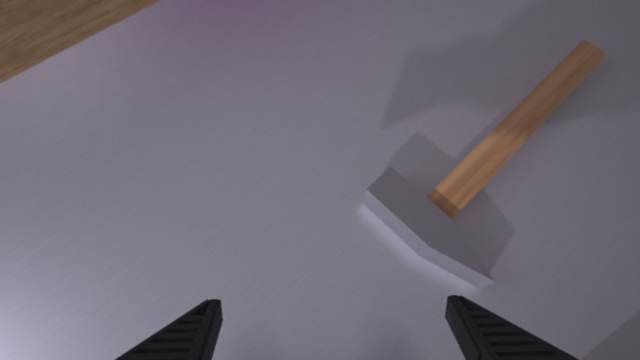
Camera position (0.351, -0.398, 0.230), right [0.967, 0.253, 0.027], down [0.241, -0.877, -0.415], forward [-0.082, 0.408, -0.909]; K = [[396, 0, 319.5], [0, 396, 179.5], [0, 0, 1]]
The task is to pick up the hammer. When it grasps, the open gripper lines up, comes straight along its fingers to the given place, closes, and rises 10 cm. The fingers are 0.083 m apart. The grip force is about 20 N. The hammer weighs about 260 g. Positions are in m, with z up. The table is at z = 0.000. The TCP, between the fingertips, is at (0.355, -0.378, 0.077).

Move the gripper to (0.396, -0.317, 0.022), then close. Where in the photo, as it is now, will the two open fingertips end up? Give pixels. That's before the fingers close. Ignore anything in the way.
(352, 227) and (502, 226)

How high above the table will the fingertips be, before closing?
0.022 m

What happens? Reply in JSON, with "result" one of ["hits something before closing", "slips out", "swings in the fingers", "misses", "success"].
{"result": "slips out"}
